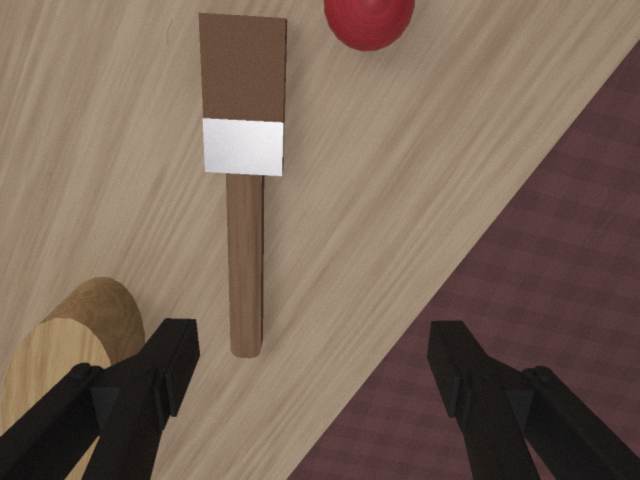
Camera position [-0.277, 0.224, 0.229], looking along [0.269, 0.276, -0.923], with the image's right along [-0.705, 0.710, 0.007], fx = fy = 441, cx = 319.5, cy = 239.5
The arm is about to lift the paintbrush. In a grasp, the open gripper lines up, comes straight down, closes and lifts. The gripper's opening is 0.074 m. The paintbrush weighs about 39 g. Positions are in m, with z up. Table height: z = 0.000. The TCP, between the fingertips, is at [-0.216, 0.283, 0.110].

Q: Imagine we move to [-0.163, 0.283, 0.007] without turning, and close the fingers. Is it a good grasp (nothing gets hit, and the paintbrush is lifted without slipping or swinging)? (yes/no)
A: yes
